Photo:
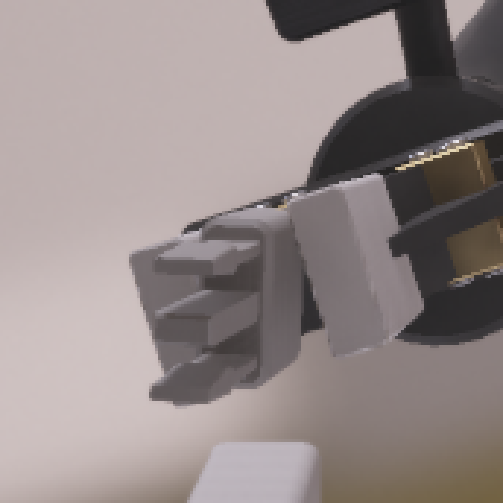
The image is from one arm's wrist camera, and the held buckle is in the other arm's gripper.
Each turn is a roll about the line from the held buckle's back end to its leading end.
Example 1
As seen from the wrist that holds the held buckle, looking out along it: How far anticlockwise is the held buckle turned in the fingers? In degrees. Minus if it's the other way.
20.1
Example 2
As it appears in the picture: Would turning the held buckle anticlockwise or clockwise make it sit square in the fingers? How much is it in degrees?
Anticlockwise, 20.1°
